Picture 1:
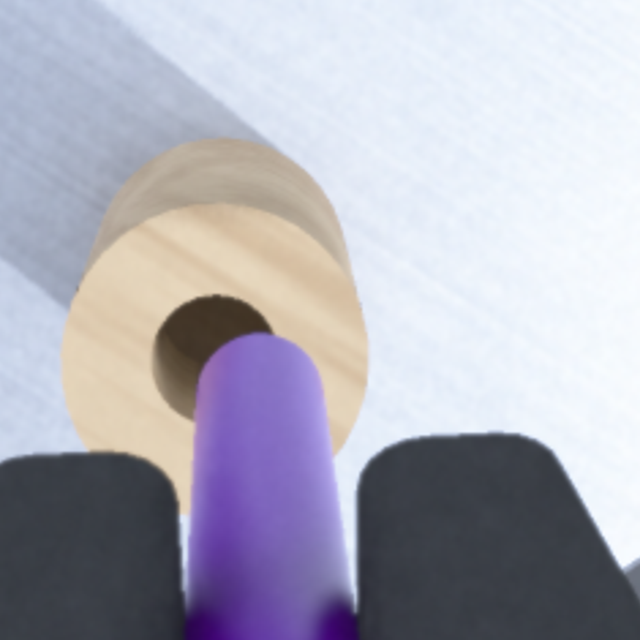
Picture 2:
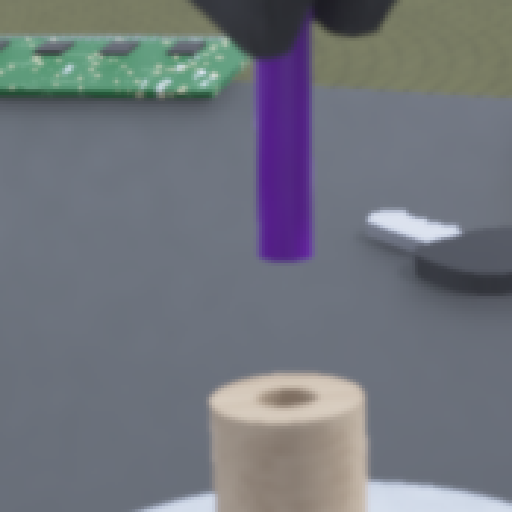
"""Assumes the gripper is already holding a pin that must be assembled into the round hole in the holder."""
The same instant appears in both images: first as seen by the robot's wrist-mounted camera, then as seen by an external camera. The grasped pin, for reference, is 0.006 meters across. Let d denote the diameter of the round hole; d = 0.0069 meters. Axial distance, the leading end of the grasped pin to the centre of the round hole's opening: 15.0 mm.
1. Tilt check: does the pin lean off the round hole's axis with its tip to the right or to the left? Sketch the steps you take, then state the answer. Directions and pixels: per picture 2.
Tip at [285, 255]
20 mm back along its center line: [283, 71]
If it were straight, that would be at [277, 70]
The difference has a component of 5.6 px to the right
At about 9.55 px/mm, that's 5.6 / 9.55 = 0.6 mm
Its tail end leans asin(0.6 / 20) = 2° that way, so its tip points to the left
Answer: Left
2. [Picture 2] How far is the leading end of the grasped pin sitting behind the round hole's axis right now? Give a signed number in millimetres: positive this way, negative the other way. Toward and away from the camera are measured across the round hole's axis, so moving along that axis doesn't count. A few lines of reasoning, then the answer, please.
Picture 2: tip at [285, 255], round hole at [286, 397]
Picture 1: tip at [260, 398], round hole at [215, 359]
Let g be the gap along the axis, d the offset away from picture 2's camera, and s the offset to the right in picture 2
s ≈ 0.5 mm
In picture 2 it looks 15.1 mm out along the axis: 0.95 g + 0.31 d = 15.1
In picture 1 it looks 1.6 mm out along the axis: 0.23 g - 0.76 d + 0.61 s = 1.6
Solving: g = 15.0 mm, d = 2.8 mm
Answer: 2.8
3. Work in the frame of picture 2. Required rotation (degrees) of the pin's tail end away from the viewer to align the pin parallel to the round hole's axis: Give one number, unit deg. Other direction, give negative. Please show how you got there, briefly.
Tip at [285, 255]
20 mm back along its center line: [283, 71]
If it were straight, that would be at [277, 70]
The difference has a component of 1.0 px toward the viewer
At about 2.09 px/mm, that's 1.0 / 2.09 = 0.5 mm
Its tail end leans asin(0.5 / 20) = 1° that way, so its tip points away from the viewer
Answer: 1
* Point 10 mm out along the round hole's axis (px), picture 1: [212, 409]
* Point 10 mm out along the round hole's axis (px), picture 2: [282, 308]
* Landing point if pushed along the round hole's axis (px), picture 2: [291, 389]
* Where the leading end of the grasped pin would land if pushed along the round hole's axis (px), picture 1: [258, 326]
